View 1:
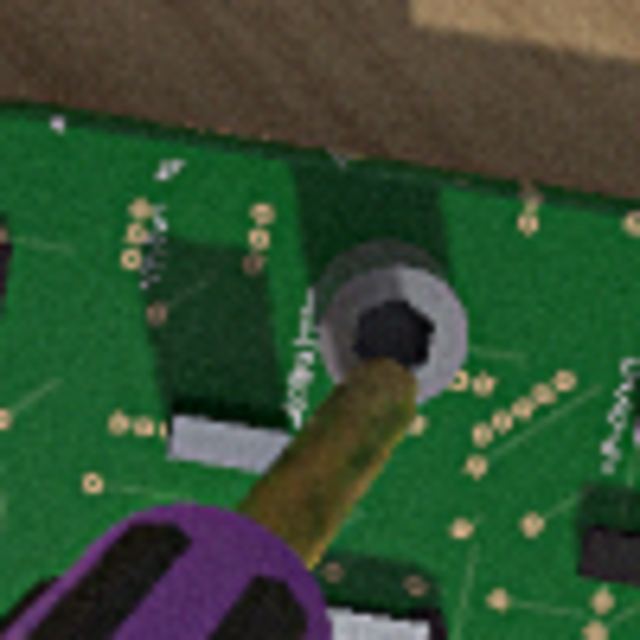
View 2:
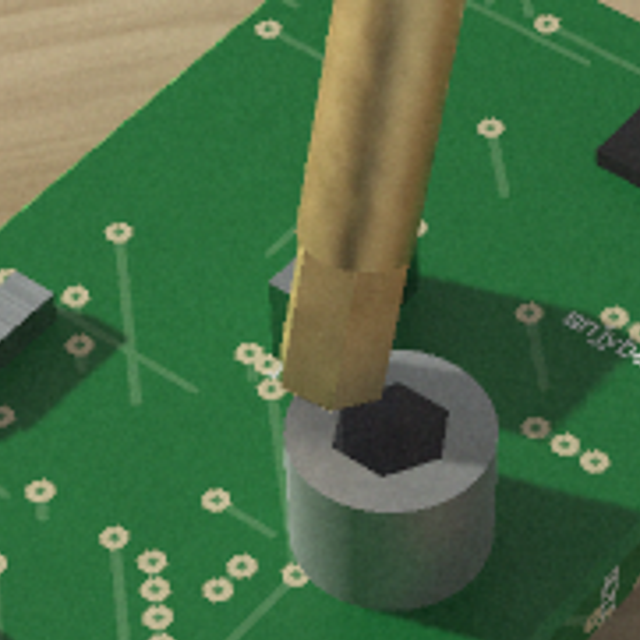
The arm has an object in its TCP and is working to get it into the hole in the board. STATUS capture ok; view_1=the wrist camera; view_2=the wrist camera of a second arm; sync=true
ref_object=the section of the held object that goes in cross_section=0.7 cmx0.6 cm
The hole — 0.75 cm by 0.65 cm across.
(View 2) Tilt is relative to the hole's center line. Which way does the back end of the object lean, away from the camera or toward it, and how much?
Away from the camera, 13 degrees.
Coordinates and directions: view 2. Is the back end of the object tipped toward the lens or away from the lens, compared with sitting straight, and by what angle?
Away from the lens, 13°
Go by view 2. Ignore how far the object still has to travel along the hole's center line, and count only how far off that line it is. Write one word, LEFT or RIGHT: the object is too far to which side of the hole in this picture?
LEFT
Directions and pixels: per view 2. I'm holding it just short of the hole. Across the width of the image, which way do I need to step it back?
To the right.
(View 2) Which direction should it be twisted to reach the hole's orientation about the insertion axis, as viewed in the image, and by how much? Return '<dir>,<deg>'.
clockwise,9
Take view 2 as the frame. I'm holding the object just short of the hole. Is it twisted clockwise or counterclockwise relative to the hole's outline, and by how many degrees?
Counterclockwise, 9 degrees.
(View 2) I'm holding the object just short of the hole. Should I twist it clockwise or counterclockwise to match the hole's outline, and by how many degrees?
Clockwise, 9 degrees.
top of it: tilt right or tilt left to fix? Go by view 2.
left
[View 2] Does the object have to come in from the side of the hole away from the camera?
Yes
